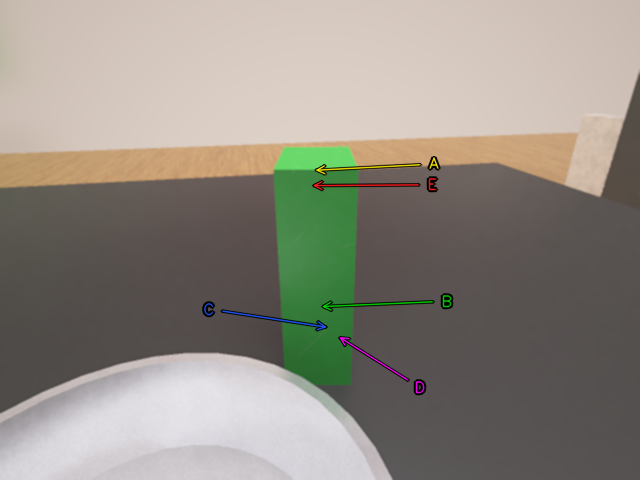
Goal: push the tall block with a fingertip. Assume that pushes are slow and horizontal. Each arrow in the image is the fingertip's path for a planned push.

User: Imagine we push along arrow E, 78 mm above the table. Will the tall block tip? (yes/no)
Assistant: yes
